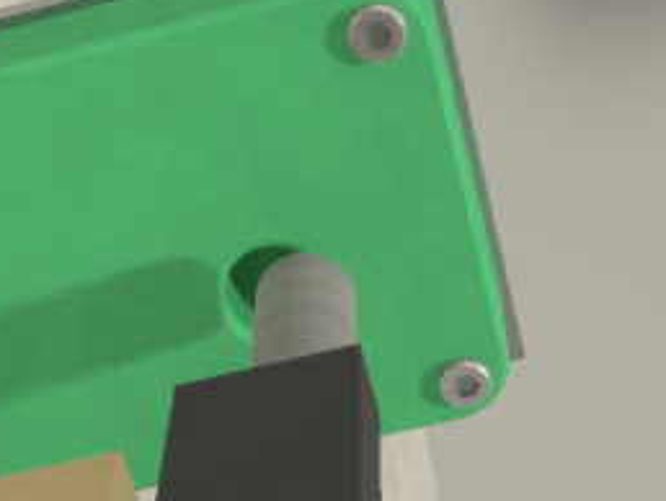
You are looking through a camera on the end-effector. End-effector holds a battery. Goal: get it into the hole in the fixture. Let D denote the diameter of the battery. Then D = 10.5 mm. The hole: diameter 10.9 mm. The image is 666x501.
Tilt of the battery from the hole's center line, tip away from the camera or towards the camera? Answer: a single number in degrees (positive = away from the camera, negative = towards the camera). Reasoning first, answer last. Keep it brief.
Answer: If it were straight, the battery would be seen about 26° from end-on
It's seen about 27° from end-on
Its rear end leans 27 - 26 = 1° away from the camera, so its tip points towards the camera
=> -1

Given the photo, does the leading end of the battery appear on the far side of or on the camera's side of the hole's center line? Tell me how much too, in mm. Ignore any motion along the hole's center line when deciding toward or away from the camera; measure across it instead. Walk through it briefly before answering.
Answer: Tip at (306, 297), hole at (273, 295)
Gap along the axis ≈ 8.4 mm
Pushed straight in, it lands at (307, 262)
Its miss has a component of 36.3 px towards the camera
Scale that way ≈ 8.34 px/mm
Offset = 36.3 / 8.34 = 4.4 mm
=> Camera's side, 4.4 mm

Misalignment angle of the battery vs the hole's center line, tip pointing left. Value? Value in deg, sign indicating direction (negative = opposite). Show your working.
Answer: Tip at (306, 297)
10 mm back along its center line: (304, 343)
If it were straight, that would be at (303, 341)
The difference has a component of 1.0 px right
At about 9.93 px/mm, that's 1.0 / 9.93 = 0.1 mm
Its rear end leans asin(0.1 / 10) = 1° that way, so its tip points left
=> 1

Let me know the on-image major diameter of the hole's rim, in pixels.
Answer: 99 px

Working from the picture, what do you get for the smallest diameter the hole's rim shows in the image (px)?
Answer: 89 px

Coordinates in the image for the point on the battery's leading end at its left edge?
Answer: (258, 293)

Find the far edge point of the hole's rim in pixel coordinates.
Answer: (270, 340)

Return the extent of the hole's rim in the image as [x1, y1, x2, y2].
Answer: [224, 250, 322, 339]

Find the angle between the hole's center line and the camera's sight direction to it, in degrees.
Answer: 26 degrees

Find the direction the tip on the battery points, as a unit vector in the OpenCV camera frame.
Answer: [-0.02, -0.61, 0.80]

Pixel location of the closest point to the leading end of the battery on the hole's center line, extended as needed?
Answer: (270, 331)

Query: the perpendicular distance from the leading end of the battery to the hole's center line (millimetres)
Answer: 5.6 mm
